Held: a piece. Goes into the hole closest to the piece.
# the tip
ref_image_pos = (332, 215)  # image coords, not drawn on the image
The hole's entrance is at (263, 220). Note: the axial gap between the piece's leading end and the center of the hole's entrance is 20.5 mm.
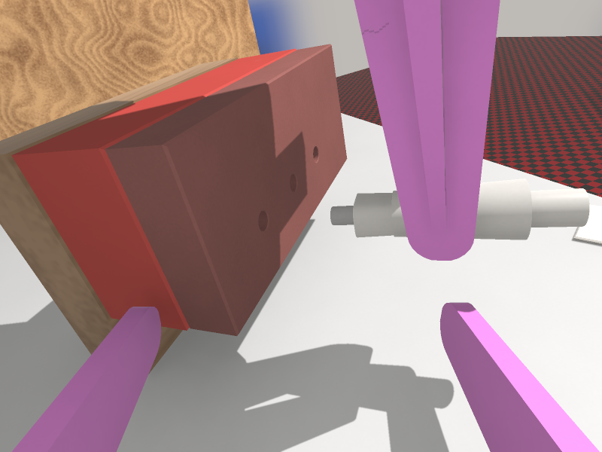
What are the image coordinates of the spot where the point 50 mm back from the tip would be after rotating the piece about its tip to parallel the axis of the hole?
(540, 218)
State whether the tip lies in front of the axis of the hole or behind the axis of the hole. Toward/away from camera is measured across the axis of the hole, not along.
behind
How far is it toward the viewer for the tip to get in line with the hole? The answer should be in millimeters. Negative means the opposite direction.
2.6
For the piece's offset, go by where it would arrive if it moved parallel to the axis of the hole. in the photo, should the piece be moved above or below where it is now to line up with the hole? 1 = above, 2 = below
2
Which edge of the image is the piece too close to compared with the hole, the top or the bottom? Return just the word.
top
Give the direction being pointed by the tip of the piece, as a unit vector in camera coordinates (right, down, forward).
[-0.94, 0.02, 0.33]
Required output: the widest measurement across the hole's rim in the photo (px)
20 px
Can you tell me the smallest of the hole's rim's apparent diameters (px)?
10 px
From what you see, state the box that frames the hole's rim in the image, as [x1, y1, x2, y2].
[258, 210, 268, 231]
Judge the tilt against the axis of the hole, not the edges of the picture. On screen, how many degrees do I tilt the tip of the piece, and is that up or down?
3°, up
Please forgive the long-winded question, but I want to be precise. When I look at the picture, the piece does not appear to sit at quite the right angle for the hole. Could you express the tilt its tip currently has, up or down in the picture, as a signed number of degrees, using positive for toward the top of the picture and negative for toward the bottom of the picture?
-3°
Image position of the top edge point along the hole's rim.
(263, 210)
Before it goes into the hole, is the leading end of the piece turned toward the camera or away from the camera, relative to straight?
toward
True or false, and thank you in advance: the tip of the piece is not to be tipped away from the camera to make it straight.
False
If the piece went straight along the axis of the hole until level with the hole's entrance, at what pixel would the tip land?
(267, 215)
